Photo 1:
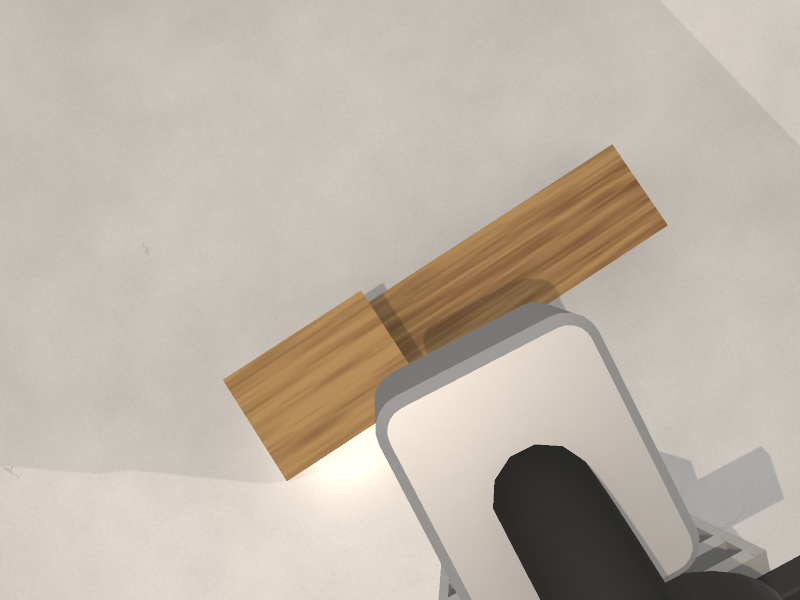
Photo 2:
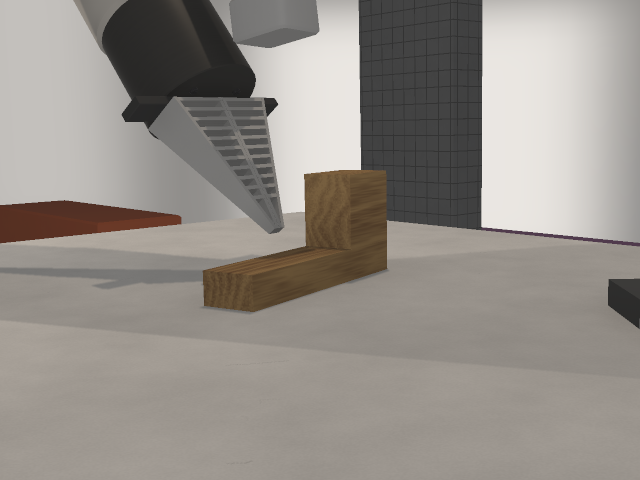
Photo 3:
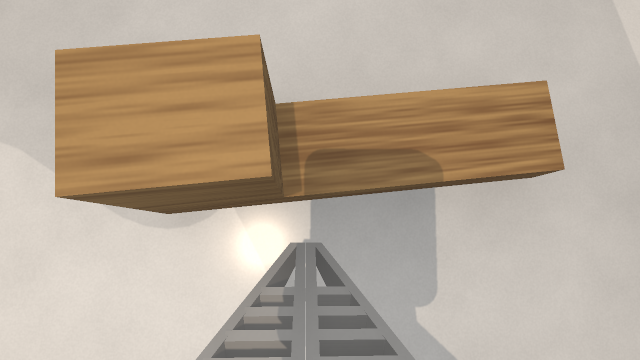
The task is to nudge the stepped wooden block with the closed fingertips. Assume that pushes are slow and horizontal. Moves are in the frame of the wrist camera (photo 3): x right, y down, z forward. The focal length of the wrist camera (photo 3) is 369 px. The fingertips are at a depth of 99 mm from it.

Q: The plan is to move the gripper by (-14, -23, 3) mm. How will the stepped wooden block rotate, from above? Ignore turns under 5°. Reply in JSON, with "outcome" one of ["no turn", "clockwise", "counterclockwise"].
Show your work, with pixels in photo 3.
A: The push goes from (305, 250) to (255, 164).
In photo 3, it goes mostly up.
The center of mass is at (295, 145).
The push's line passes left of the center of mass.
Pushing up, left of the center of mass, turns it clockwise.
Answer: {"outcome": "clockwise"}
